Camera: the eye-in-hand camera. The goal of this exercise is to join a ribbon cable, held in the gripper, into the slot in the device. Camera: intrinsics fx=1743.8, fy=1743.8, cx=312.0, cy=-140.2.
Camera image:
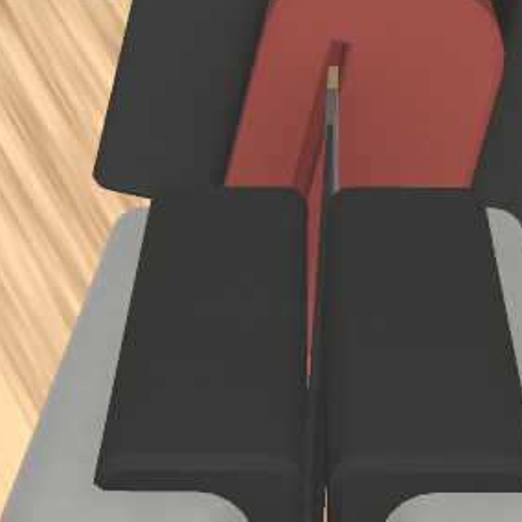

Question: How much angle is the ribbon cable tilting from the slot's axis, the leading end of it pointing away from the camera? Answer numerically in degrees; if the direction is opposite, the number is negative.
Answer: 0
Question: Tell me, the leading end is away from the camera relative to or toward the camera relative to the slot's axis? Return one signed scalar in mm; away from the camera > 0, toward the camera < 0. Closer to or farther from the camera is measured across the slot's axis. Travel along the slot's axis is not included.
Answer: 1.5
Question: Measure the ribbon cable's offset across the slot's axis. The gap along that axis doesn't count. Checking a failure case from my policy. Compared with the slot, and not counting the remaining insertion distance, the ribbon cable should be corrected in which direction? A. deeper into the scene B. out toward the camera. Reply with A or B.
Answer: B
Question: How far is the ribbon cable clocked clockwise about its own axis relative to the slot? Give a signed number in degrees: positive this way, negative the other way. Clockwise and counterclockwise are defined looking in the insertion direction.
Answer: -14
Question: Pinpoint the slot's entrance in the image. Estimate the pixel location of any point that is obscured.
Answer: (311, 157)
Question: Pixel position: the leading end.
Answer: (333, 178)
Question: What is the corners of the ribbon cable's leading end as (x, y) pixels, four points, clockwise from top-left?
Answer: (328, 66), (338, 67), (337, 286), (327, 286)
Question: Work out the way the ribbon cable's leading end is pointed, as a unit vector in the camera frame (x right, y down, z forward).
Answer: [0.04, -0.26, 0.97]
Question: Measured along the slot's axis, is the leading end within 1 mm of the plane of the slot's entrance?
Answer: Yes
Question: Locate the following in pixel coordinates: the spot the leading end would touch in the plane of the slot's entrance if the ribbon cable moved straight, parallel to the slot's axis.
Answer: (333, 177)
